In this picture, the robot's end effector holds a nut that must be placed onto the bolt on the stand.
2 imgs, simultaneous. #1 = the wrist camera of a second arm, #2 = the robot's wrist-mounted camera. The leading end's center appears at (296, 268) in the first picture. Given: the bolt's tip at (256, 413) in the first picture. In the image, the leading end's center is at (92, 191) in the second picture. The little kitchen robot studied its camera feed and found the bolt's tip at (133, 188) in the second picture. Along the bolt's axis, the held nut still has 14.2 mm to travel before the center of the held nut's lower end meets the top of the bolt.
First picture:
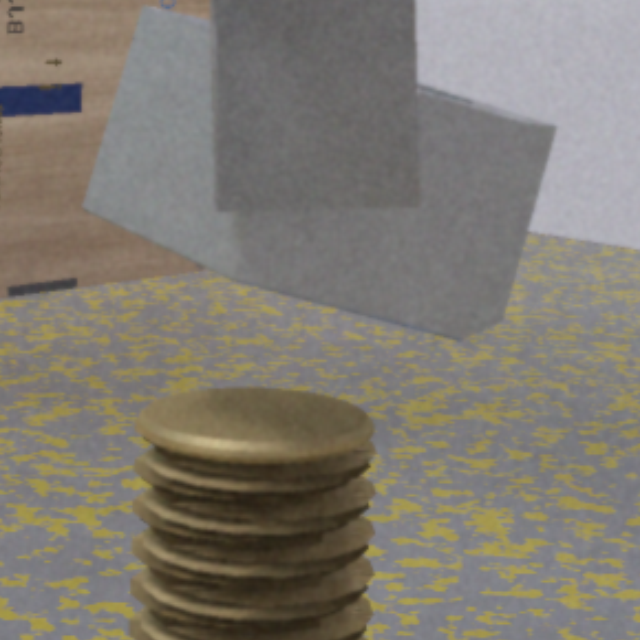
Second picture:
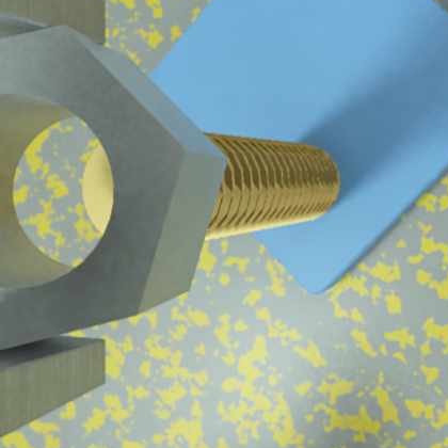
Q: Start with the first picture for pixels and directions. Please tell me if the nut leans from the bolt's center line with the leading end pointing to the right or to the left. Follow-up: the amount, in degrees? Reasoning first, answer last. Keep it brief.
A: Leading end at (296, 268)
10 mm back along its center line: (325, 169)
If it were straight, that would be at (299, 165)
The difference has a component of 26.3 px to the right
At about 10.17 px/mm, that's 26.3 / 10.17 = 2.6 mm
Its back end leans asin(2.6 / 10) = 15° that way, so its leading end points to the left
Answer: left, 15°

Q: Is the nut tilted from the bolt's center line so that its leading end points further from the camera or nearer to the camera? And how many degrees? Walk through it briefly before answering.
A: If it were straight, the nut would be seen about 80° from end-on
It's seen about 83° from end-on
Its back end leans 83 - 80 = 3° further from the camera, so its leading end points nearer to the camera
Answer: nearer, 3°

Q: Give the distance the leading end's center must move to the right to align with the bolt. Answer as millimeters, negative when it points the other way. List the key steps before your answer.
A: Leading end at (296, 268), bolt at (256, 413)
Gap along the axis ≈ 14.2 mm
Pushed straight on, it lands at (292, 414)
Its miss has a component of 36.7 px to the right
Scale that way ≈ 10.24 px/mm
Offset = 36.7 / 10.24 = 3.6 mm
Answer: -3.6
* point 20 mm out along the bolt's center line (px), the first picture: (261, 206)
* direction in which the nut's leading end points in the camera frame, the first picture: [-0.28, 0.95, -0.08]
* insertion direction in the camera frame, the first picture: [-0.03, 1.00, -0.06]
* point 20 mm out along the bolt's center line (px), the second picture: (44, 191)
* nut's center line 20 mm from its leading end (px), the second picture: (15, 191)
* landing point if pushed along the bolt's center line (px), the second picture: (150, 189)
